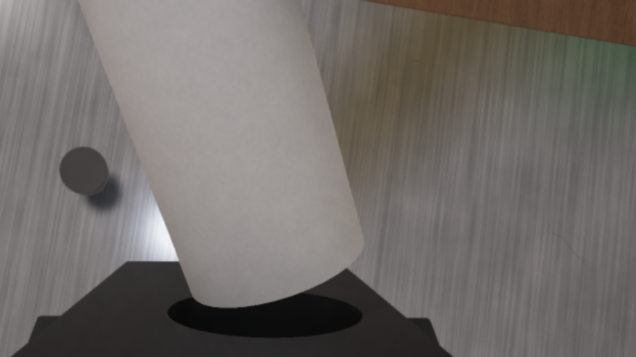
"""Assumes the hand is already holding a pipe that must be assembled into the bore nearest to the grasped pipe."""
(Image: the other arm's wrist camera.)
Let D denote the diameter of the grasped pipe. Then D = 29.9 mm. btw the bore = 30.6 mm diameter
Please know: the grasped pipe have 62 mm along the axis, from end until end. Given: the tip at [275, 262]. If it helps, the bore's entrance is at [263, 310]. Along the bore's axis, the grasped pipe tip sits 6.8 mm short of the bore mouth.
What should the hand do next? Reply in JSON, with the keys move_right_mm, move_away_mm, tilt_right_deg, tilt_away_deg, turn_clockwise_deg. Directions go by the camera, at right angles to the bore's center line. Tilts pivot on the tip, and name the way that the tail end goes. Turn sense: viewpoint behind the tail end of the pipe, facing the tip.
{"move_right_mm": -1.7, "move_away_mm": -6.1, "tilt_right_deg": 18, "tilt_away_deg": 13, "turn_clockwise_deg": 0}
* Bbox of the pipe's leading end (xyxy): [191, 225, 363, 307]
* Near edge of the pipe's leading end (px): [282, 298]
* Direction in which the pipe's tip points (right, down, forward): [0.32, 0.89, 0.32]
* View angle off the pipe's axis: 69.3 deg
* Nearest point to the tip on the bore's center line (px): [264, 268]
